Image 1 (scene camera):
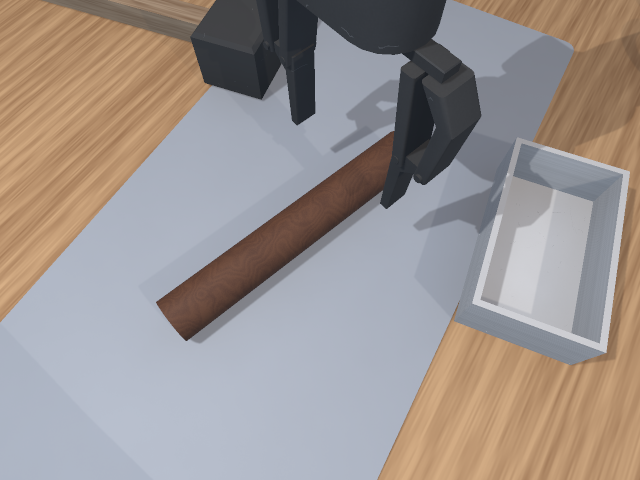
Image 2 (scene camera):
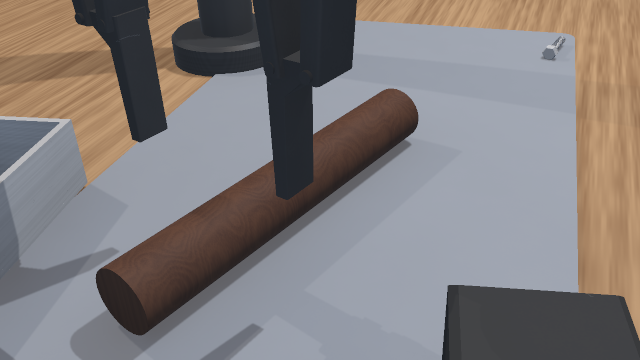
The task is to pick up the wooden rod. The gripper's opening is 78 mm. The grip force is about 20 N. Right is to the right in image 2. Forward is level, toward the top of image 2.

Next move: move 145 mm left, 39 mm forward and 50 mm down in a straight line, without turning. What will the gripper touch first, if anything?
The tray
